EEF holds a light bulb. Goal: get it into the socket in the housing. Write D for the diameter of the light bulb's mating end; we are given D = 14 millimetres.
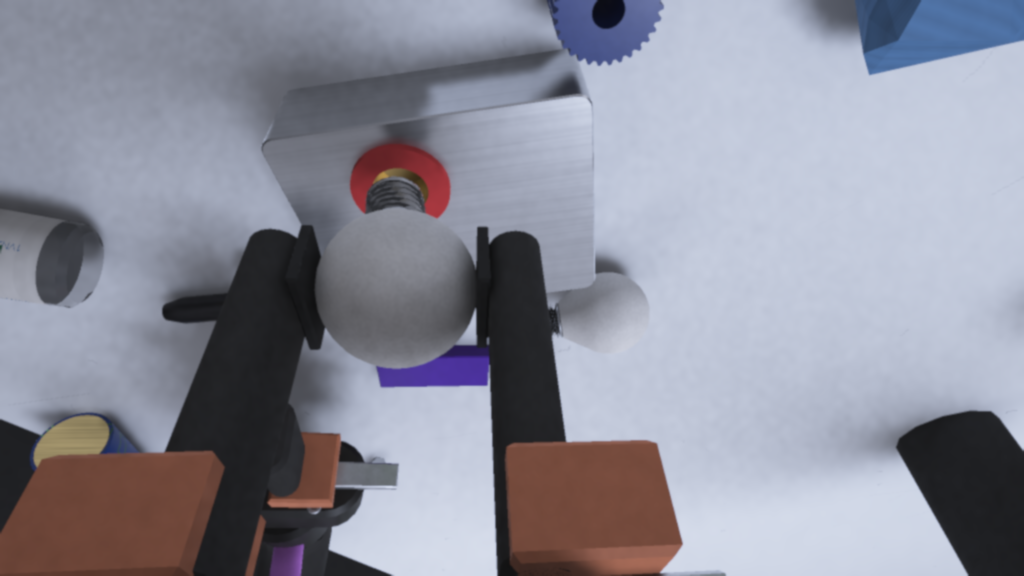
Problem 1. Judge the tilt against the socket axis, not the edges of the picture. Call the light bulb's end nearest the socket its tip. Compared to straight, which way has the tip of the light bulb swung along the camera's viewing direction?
Away from the camera

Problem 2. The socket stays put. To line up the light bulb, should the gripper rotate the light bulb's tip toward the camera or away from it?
Rotate the tip 7° toward the camera.

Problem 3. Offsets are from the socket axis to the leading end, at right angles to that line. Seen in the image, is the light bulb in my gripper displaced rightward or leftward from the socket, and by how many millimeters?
Leftward, 1.1 mm

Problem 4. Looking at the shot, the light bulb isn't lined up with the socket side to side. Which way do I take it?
Right

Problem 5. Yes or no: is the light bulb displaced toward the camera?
Yes

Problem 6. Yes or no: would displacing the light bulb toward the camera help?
No

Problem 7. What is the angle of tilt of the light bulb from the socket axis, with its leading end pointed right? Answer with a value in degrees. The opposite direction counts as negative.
-5

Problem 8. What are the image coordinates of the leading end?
[395, 200]

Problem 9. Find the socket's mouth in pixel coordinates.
[400, 191]

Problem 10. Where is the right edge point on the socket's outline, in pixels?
[428, 196]

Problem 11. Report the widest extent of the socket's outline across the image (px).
56 px

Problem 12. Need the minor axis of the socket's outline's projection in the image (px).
44 px

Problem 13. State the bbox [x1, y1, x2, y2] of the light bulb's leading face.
[366, 176, 423, 223]

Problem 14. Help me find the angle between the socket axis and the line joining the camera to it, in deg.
38 deg

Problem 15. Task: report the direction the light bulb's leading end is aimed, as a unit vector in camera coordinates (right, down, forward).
[-0.18, -0.65, 0.73]

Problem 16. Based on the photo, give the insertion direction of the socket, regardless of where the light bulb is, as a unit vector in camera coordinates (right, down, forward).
[-0.06, -0.74, 0.67]

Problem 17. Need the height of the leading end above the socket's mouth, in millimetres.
13.5 mm

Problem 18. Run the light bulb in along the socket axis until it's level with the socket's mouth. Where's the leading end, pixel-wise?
[399, 167]

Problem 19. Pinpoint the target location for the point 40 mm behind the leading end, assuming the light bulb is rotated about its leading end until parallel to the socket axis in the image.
[376, 333]
